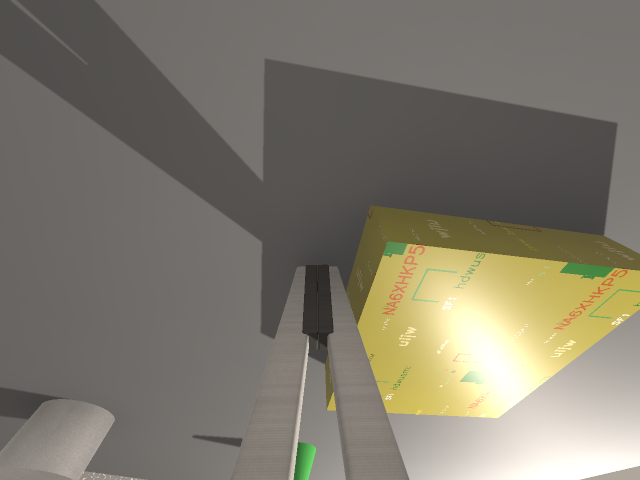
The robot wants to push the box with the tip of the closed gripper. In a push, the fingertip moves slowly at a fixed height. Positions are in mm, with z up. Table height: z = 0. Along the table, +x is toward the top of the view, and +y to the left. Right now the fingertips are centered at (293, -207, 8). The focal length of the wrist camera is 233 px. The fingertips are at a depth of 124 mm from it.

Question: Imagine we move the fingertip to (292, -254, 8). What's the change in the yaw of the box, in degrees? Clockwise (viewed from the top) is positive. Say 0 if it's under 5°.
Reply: 16
